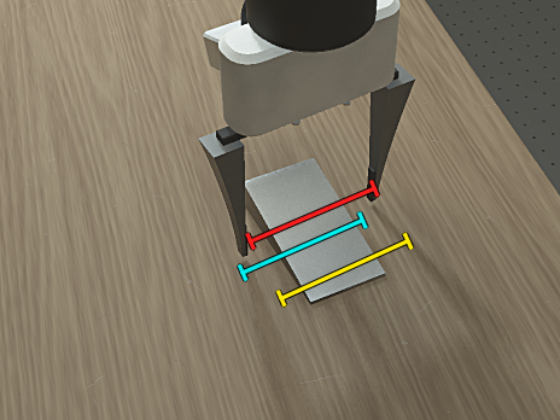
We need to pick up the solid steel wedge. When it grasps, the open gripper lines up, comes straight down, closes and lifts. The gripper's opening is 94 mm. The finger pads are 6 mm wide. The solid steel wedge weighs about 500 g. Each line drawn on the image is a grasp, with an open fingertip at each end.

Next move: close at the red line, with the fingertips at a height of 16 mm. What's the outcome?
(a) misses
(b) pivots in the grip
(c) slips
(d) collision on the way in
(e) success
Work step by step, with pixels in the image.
Open fingertips: (250, 241) and (374, 188)
Way in: clear.
Between the pads: nothing. They close 2 mm short of it.
Answer: a
